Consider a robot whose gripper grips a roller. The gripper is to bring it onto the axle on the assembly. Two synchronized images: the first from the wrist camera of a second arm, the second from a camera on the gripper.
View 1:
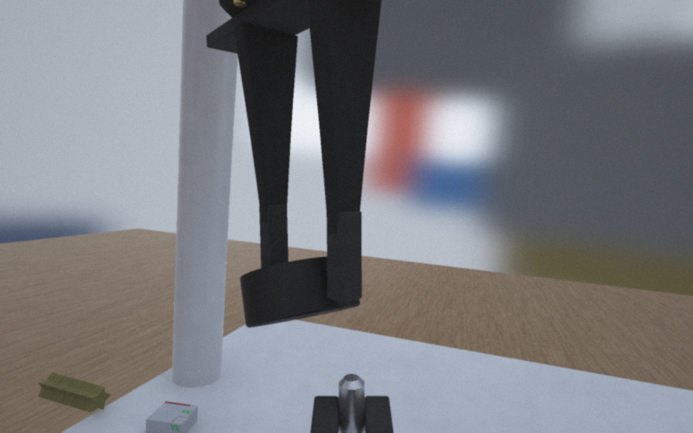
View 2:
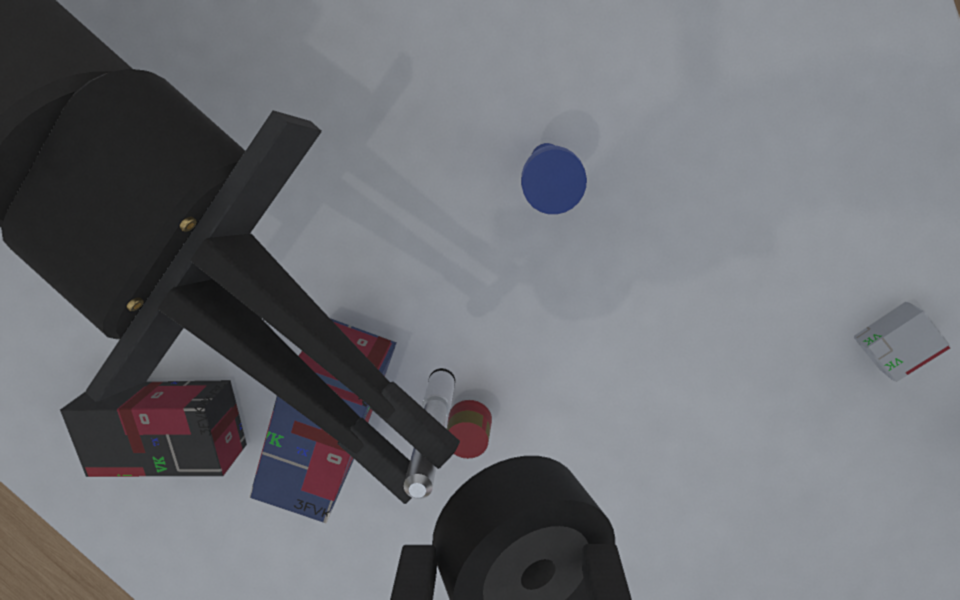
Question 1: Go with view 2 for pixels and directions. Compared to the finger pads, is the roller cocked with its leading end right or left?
Left

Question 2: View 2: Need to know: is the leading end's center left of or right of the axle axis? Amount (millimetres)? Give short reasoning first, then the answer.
Leading end at (508, 521), axle at (417, 490)
Gap along the axis ≈ 14.5 mm
Pushed straight on, it lands at (507, 490)
Its miss has a component of 90.1 px right
Scale that way ≈ 3.18 px/mm
Offset = 90.1 / 3.18 = 28.3 mm
So: 28.3 mm right

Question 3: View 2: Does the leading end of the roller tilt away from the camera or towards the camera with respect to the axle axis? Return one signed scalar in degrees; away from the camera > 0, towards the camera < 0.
-2

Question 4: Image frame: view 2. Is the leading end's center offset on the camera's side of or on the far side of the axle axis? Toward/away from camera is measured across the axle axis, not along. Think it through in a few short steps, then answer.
View 2: leading end at (508, 521), axle at (417, 490)
View 1: leading end at (304, 316), axle at (351, 377)
Let g be the gap along the axis, d the offset away from view 2's camera, and s the offset to the right in view 2
s ≈ 28.3 mm
In view 2 it looks 3.2 mm out along the axis: 0.61 g + 0.79 d - 0.1 s = 3.2
In view 1 it looks 22.8 mm out along the axis: 0.89 g + 0.26 d + 0.38 s = 22.8
Solving: g = 14.6 mm, d = -3.6 mm
So: Camera's side

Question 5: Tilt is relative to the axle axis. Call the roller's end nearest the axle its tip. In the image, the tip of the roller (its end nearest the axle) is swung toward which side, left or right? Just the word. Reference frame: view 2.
left

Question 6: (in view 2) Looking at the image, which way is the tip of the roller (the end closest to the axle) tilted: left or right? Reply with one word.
left

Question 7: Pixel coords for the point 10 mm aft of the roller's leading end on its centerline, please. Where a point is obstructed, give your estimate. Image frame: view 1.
(300, 292)

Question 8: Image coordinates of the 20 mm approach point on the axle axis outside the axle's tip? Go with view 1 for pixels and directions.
(351, 322)

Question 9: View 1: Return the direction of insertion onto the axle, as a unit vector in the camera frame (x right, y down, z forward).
[0.01, 0.99, 0.10]

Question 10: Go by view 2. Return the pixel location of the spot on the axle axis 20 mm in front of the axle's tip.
(407, 535)

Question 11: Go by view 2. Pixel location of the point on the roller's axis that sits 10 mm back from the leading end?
(523, 547)

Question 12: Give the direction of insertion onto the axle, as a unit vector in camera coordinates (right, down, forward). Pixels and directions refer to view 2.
[0.03, -0.30, 0.95]

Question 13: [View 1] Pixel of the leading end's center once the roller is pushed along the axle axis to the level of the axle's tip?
(305, 351)
